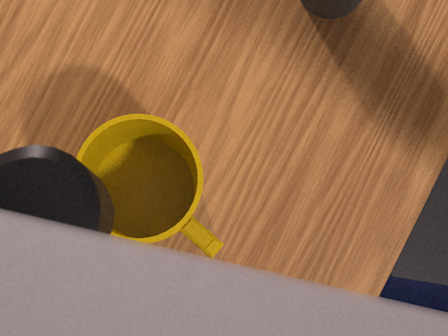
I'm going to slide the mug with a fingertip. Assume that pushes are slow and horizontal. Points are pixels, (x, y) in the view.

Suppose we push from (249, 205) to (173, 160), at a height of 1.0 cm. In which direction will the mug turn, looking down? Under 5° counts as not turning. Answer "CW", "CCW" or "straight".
CCW
